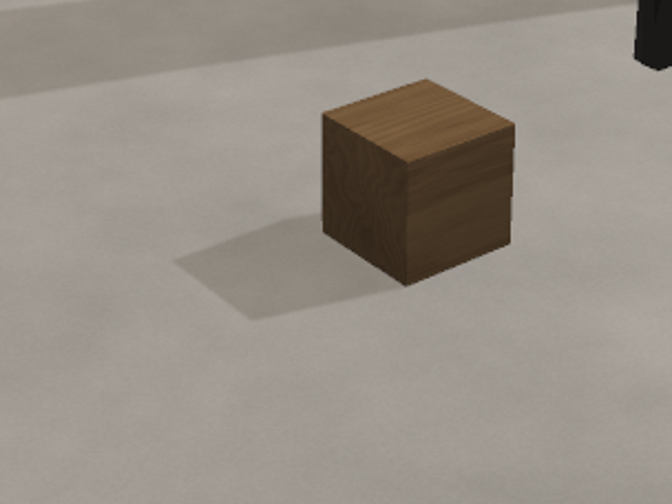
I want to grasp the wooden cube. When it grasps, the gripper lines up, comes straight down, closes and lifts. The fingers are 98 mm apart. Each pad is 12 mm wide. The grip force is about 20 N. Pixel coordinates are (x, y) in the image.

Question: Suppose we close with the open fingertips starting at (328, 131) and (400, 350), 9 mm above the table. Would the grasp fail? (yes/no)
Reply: yes
